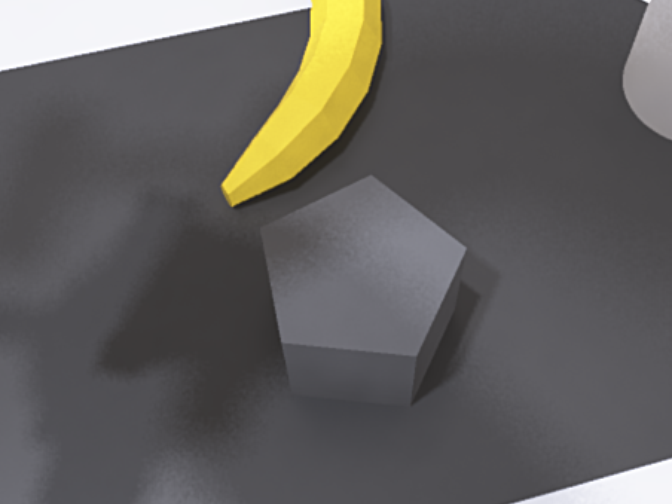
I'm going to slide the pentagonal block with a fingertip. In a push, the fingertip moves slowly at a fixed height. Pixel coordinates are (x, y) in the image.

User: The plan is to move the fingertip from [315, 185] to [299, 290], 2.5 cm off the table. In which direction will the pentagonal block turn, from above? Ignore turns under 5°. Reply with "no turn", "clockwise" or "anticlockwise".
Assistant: anticlockwise

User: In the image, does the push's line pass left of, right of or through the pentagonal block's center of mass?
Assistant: Left of it

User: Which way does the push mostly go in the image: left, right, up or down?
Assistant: down
